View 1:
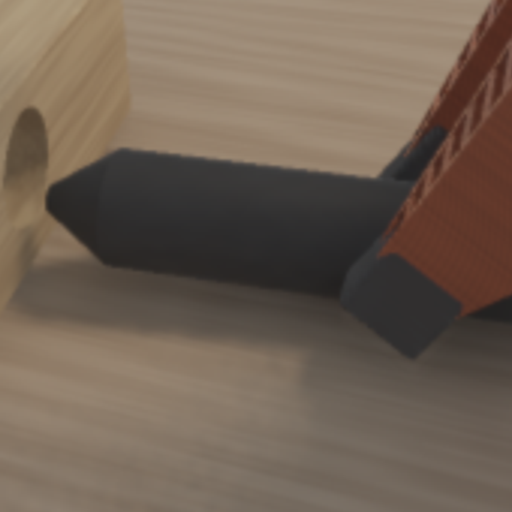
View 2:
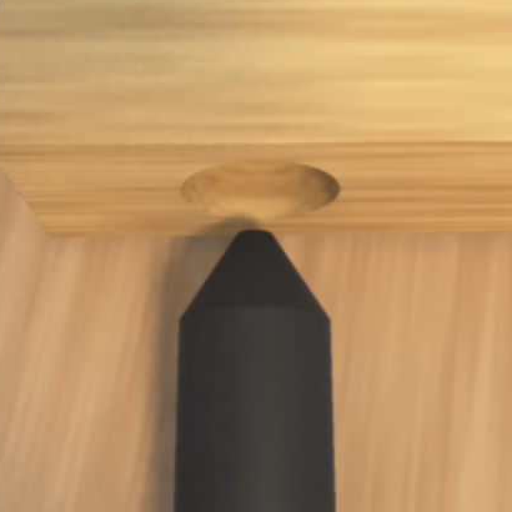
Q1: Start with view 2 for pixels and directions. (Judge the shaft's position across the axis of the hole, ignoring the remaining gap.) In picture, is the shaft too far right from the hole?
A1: No
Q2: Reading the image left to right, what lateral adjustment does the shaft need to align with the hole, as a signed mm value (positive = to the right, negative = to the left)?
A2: +1 mm
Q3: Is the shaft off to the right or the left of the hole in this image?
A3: The left
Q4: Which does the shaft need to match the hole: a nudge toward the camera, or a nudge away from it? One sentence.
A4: It needs a nudge toward the camera.
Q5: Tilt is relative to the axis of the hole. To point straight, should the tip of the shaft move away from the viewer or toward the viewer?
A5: away
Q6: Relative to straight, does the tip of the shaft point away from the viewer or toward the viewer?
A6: toward
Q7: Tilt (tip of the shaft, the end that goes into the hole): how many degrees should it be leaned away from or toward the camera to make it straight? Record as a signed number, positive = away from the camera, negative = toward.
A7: 3°
